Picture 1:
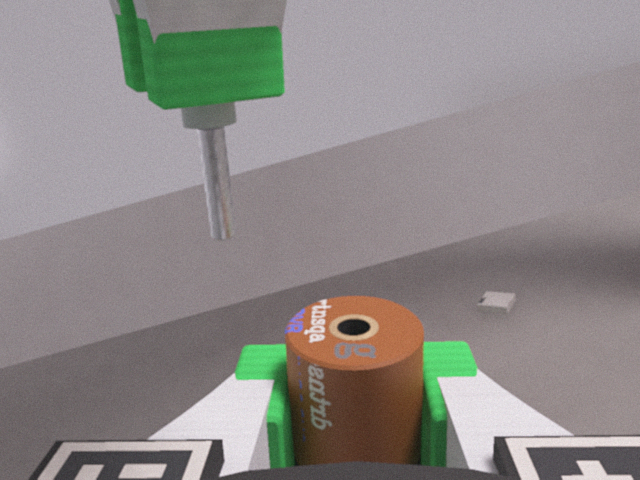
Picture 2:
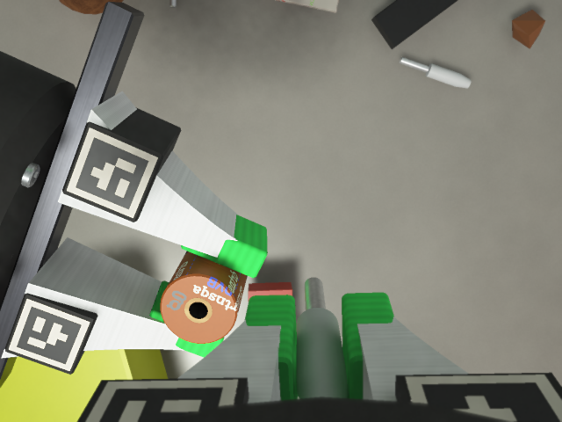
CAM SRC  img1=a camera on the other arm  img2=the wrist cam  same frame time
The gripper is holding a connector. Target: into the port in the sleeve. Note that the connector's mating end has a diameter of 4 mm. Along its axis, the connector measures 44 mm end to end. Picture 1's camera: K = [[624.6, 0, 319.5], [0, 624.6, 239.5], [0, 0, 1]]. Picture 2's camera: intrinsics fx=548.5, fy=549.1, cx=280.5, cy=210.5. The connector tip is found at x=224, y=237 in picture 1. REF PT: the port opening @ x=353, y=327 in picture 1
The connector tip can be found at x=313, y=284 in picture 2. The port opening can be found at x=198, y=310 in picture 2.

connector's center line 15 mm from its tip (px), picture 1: x=212, y=143
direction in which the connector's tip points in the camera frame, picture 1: [0.06, 0.93, 0.37]
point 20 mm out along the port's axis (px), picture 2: x=178, y=359
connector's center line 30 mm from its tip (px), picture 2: x=320, y=364
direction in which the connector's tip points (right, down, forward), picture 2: [0.02, -0.30, 0.95]
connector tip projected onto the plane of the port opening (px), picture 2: x=313, y=274
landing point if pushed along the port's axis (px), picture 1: x=227, y=266

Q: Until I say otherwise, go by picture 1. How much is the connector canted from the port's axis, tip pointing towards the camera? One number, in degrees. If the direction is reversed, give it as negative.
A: 2

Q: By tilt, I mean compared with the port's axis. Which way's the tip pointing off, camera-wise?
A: Toward the camera.

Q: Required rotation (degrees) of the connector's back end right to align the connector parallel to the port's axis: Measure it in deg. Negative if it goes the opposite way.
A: 1

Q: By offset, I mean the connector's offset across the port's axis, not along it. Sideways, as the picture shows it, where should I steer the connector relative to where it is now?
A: Further right

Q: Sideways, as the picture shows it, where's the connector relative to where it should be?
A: Too far left

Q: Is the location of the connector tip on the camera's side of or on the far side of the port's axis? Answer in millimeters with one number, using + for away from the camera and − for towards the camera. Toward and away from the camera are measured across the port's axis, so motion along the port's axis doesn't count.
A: 21.9
